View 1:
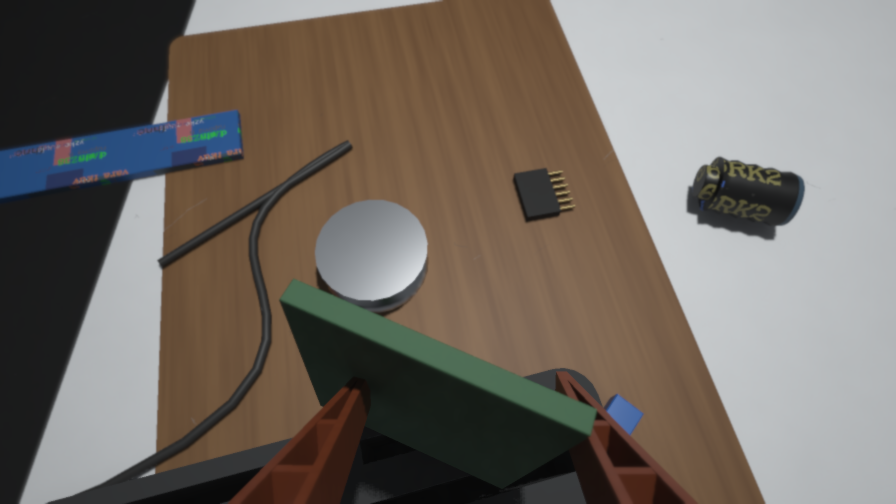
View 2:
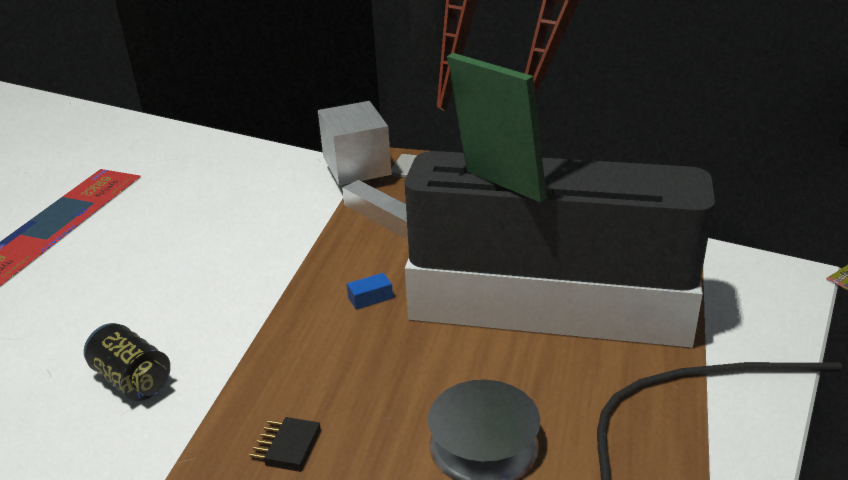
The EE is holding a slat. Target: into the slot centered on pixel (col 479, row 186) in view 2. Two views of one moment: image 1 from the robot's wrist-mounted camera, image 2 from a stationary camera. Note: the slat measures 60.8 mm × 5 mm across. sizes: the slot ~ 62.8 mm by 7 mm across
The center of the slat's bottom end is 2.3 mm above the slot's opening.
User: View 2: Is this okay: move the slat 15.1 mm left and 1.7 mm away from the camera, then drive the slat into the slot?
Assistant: No. Tilt the slat's rear end 8° right and 3° away from the camera, pivoting on its lower end. Turn it 37° counterclockwise, as seen from its rear end. Then make that move, and guide it straight in.
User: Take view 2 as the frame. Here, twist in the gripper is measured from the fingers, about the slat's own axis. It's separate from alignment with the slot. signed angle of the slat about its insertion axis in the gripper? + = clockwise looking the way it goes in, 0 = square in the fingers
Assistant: +22°
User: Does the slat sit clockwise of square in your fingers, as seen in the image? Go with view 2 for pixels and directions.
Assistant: Yes
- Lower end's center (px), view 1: (412, 438)
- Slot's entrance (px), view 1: (459, 425)
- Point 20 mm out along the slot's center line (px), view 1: (461, 416)
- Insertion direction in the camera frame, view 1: [-0.01, 0.43, 0.90]
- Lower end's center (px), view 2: (505, 184)
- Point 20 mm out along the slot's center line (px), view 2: (479, 156)
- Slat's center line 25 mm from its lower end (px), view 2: (500, 148)
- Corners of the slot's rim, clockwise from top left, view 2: (429, 180), (533, 187), (532, 193), (426, 185)
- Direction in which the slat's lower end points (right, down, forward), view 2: [0.17, 0.79, 0.59]
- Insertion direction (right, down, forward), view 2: [0.04, 0.82, 0.56]
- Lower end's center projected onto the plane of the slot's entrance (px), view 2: (505, 188)
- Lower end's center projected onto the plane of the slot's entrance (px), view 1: (413, 439)
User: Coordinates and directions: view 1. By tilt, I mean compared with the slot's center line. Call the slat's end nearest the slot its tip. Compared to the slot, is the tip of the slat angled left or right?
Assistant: Left.
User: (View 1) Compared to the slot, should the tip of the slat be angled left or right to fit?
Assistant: Right.
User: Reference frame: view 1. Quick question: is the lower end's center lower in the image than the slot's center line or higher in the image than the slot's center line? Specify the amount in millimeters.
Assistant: 4.1 mm lower
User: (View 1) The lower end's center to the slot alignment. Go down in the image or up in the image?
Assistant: Up
